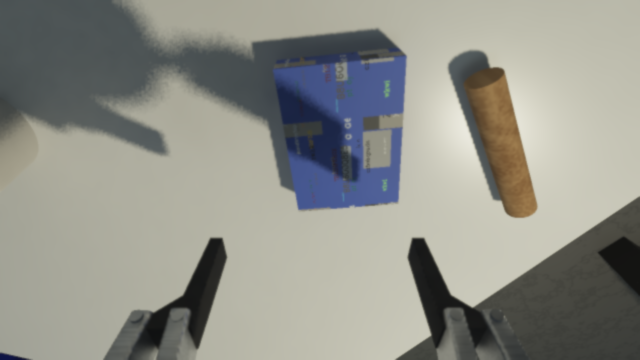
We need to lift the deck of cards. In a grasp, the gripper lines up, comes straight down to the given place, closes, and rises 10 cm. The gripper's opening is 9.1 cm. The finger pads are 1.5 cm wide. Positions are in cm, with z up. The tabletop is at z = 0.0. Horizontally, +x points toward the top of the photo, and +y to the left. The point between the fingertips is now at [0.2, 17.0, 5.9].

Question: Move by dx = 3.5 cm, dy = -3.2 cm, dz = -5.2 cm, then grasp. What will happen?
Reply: A finger hits the deck of cards on the way in.

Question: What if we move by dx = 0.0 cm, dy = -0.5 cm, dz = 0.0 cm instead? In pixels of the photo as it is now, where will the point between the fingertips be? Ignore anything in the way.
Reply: [327, 247]

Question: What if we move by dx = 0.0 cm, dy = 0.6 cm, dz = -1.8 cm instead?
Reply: [306, 223]

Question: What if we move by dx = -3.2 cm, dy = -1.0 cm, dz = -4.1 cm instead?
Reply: [332, 235]

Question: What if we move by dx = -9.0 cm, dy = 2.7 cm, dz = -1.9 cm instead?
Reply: [279, 317]

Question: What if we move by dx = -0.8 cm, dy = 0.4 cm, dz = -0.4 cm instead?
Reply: [310, 253]

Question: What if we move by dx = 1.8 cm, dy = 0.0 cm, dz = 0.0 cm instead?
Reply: [317, 221]
